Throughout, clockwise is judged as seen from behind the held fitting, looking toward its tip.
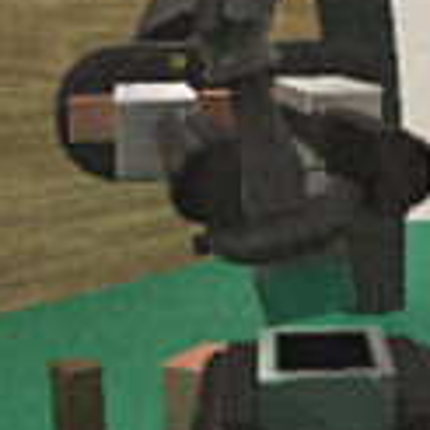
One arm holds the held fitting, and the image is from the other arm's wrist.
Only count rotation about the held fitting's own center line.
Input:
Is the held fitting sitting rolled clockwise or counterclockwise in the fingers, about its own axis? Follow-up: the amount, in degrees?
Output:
Clockwise, 13 deg
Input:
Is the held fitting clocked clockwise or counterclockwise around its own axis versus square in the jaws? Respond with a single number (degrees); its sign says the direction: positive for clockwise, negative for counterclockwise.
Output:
13
